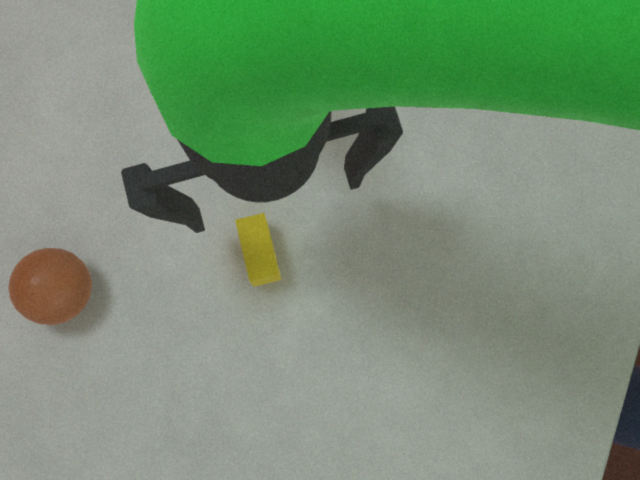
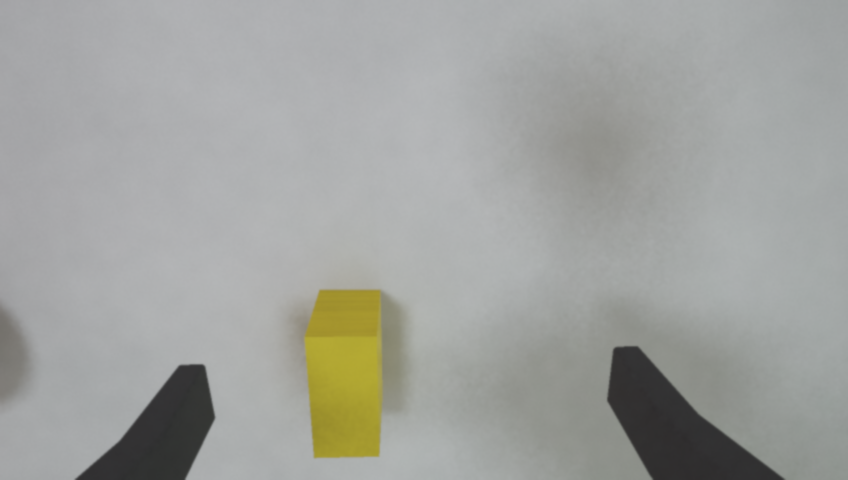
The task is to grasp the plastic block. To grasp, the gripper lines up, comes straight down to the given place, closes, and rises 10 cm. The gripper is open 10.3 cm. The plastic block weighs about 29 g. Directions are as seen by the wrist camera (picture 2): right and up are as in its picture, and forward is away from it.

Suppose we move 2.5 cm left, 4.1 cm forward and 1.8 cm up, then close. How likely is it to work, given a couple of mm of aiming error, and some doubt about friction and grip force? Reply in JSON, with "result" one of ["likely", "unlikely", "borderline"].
{"result": "likely"}

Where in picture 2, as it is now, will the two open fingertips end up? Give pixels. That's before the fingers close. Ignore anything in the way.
(184, 303) and (494, 291)

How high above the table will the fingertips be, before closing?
1.3 cm

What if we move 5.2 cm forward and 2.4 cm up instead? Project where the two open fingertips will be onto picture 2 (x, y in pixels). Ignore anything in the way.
(269, 281) and (559, 270)

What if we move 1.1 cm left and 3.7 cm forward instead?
(222, 360) and (538, 347)
